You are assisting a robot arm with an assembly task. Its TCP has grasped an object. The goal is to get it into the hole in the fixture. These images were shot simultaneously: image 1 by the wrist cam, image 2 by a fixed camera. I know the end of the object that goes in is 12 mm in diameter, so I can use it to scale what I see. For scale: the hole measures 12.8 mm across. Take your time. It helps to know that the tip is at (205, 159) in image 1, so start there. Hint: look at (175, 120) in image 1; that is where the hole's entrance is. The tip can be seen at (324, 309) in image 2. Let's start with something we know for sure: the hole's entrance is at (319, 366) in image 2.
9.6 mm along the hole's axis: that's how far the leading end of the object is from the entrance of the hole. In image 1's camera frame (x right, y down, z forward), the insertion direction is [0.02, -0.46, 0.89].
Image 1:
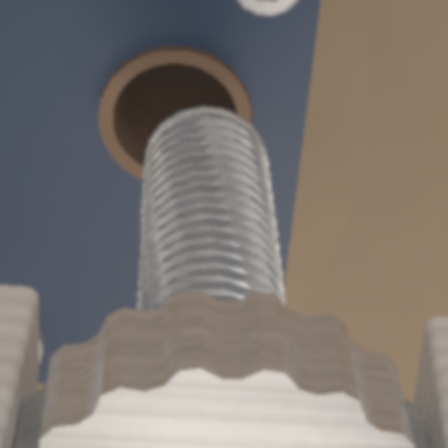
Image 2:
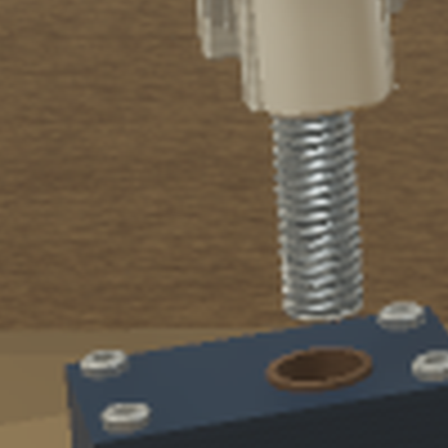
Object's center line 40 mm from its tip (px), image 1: (216, 416)
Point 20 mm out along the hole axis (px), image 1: (167, 220)
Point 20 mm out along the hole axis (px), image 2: (307, 235)
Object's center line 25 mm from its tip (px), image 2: (313, 145)
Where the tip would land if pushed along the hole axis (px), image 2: (329, 372)
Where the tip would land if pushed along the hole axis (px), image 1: (207, 114)
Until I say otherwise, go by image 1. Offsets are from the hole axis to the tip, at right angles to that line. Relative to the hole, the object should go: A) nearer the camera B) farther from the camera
B
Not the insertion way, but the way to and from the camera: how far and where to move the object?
0.8 mm farther from the camera
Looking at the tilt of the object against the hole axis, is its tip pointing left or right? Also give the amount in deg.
Left, 2°
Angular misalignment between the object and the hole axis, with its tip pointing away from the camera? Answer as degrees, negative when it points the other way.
+1
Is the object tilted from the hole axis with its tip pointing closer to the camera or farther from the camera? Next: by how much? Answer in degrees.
Farther, 1°
